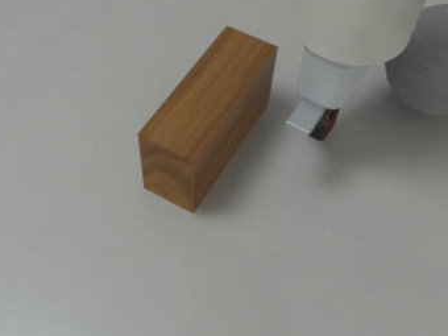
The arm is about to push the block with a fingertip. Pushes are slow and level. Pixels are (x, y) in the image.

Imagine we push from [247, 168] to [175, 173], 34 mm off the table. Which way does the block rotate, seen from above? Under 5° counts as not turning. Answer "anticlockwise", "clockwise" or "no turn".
clockwise

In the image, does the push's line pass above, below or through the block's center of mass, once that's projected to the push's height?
Below it

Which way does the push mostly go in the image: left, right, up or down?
left
